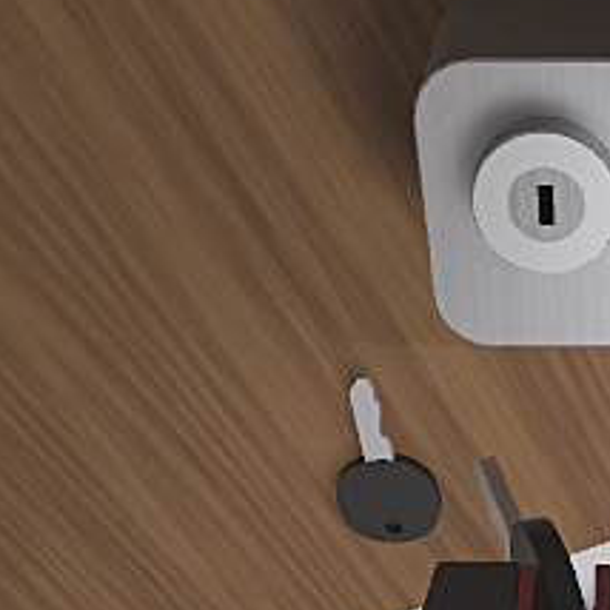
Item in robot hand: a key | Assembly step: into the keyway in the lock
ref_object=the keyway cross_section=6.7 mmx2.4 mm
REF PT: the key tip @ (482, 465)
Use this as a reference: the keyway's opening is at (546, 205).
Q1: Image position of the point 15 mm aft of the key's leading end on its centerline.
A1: (513, 539)

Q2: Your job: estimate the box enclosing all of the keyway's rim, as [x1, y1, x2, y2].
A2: [537, 184, 554, 225]

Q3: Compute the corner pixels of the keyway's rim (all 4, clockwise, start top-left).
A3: (537, 184), (552, 184), (554, 225), (539, 225)

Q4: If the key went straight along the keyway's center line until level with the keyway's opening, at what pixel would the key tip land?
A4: (519, 216)

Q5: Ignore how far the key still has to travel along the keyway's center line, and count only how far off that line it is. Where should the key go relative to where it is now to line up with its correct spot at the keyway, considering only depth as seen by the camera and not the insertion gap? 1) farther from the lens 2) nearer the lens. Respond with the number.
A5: 2

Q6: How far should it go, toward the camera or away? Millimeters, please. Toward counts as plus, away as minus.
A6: +2.5 mm

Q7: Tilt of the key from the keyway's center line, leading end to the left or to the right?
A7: Left

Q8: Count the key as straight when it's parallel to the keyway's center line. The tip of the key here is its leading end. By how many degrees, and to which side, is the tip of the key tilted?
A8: 17.6° to the left

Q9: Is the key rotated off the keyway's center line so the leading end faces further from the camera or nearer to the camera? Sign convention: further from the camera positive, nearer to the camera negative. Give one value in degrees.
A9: 4.3

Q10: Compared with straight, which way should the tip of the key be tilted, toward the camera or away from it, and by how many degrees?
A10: Toward the camera, 4.3°
